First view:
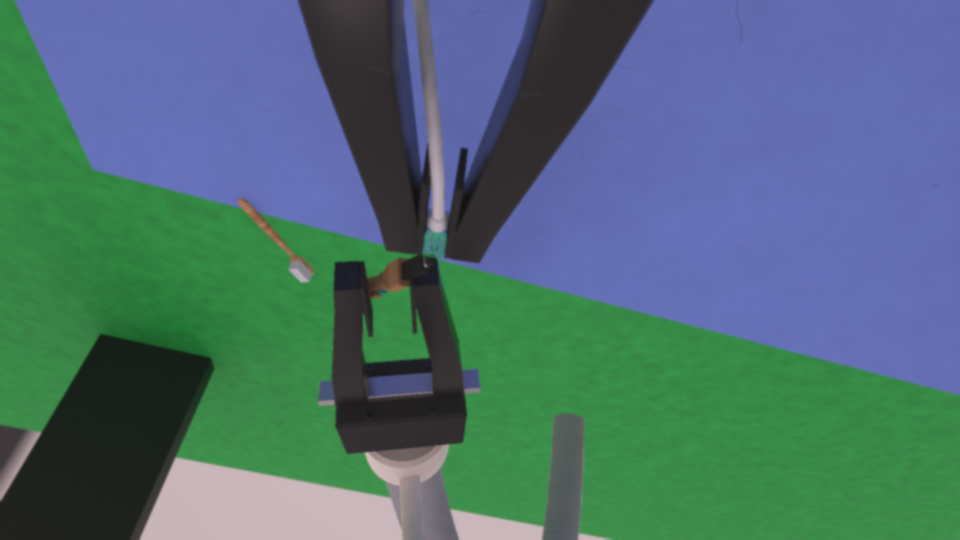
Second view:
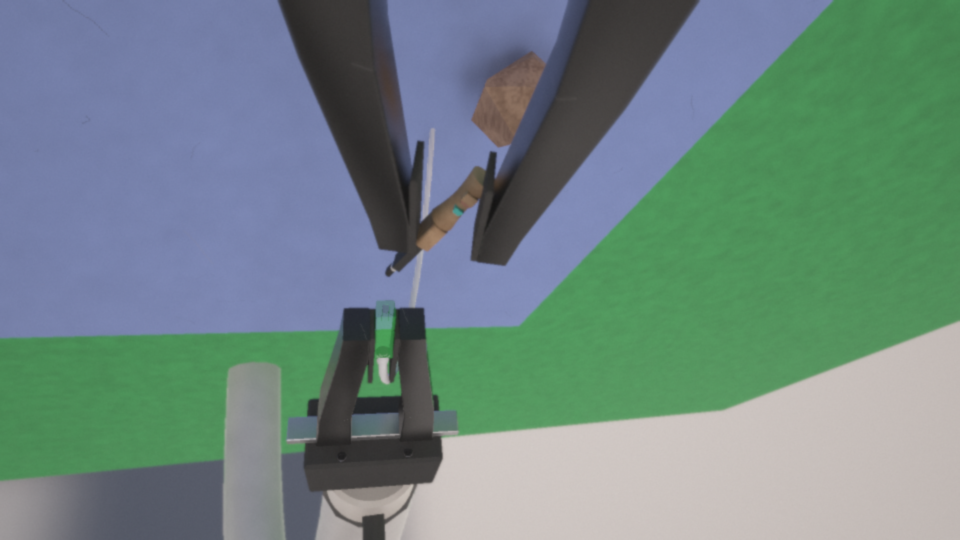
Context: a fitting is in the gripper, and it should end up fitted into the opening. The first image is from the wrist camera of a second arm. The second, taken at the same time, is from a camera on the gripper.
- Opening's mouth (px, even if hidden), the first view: (434,245)
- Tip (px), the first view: (432,258)
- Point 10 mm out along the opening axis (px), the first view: (433,252)
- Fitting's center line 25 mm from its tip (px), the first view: (398,274)
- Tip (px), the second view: (388,272)
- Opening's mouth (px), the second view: (385,308)
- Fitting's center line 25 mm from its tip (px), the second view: (432,229)
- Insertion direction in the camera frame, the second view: [-0.16, 0.75, 0.64]
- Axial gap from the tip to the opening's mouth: 17.6 mm
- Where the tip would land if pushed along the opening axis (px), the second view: (385,308)
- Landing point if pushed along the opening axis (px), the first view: (434,245)
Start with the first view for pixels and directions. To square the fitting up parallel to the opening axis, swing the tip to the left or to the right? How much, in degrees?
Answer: 31° left
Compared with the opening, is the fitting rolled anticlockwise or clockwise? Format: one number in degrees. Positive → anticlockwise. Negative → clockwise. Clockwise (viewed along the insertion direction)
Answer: -11
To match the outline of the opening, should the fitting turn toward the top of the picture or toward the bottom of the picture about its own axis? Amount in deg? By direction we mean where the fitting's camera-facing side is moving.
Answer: 11° up
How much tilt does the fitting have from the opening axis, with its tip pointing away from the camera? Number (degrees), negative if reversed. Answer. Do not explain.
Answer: 8
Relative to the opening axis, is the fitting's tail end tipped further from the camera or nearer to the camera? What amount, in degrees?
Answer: 8° nearer
